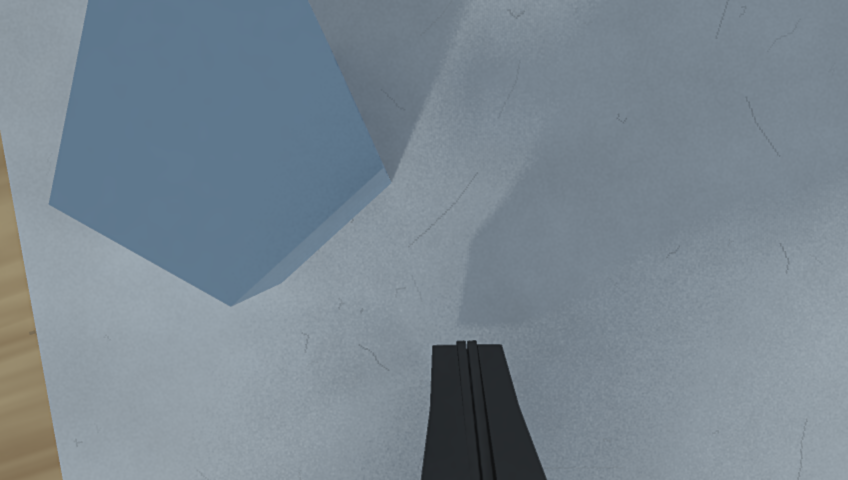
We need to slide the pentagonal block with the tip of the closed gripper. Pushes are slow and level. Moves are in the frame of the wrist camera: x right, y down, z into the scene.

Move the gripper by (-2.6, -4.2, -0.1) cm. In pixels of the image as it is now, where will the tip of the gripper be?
(335, 153)

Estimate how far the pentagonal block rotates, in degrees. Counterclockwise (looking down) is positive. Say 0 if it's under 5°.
22
